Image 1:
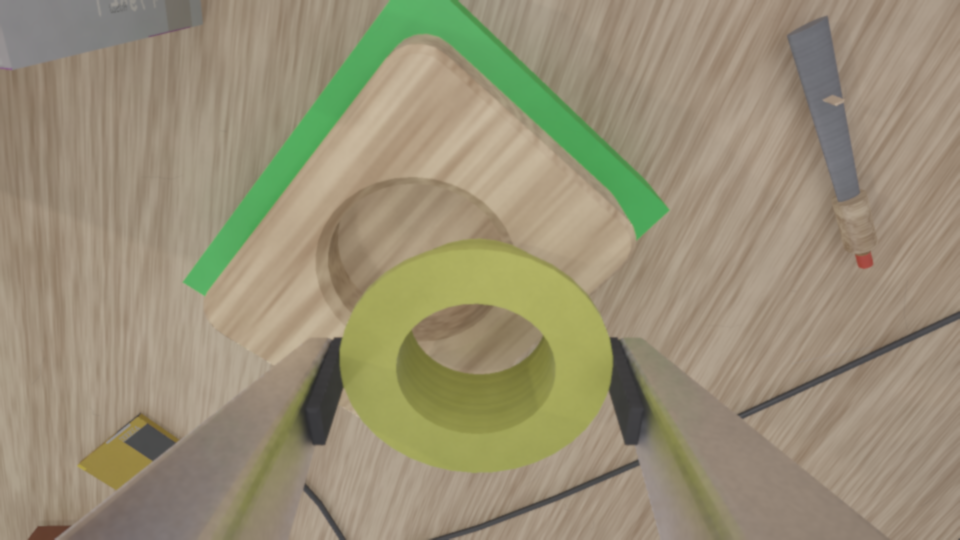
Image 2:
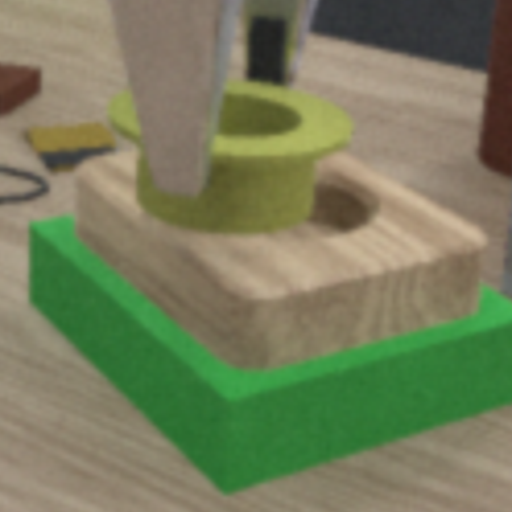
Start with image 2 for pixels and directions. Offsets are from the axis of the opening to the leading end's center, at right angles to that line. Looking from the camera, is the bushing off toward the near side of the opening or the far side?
Near side
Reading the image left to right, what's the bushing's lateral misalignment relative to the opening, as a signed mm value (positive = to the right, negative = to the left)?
-11.8 mm
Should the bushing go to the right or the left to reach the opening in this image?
The right
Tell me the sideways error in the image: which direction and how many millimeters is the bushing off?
Left, 11.8 mm
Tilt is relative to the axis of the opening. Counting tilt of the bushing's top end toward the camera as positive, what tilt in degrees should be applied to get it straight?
2°
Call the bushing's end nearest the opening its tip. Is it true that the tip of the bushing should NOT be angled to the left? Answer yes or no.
yes
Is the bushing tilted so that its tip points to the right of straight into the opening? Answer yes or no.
no
